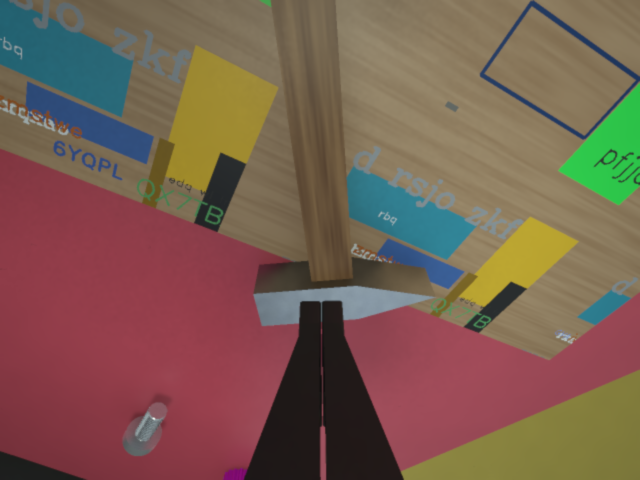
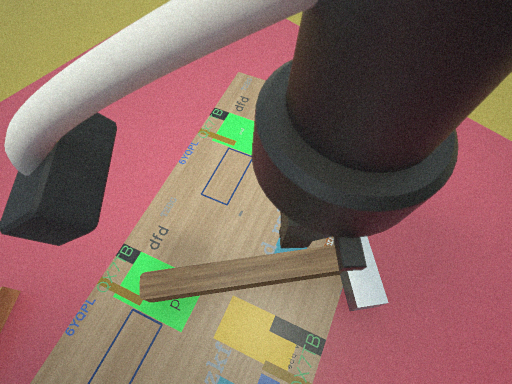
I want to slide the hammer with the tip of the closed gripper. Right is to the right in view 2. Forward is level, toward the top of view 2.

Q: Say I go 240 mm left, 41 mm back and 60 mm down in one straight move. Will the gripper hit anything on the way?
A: No.
